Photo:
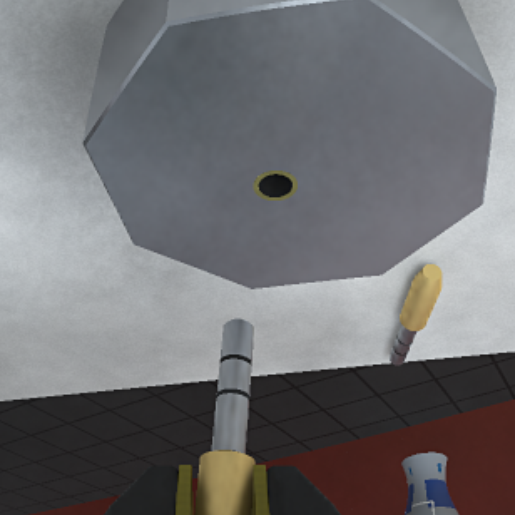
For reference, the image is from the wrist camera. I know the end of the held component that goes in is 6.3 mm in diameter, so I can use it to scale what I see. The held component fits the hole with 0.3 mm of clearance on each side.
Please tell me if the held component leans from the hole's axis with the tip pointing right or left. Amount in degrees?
Right, 5 deg

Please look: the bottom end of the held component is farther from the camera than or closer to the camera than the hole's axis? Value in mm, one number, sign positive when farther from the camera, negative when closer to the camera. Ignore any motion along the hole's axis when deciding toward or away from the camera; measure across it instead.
17.9

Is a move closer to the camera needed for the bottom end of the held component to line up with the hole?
Yes

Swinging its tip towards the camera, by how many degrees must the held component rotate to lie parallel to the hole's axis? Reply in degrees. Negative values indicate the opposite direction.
1

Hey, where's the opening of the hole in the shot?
(275, 185)

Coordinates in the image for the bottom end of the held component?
(239, 324)

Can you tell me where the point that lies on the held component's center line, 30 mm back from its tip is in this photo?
(227, 461)

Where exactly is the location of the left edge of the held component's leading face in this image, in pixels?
(228, 324)

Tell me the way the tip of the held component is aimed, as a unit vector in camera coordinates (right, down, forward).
[0.08, -0.89, 0.45]

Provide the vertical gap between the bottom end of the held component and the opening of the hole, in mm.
21.6 mm

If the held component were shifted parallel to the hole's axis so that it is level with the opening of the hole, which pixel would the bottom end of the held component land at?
(237, 242)
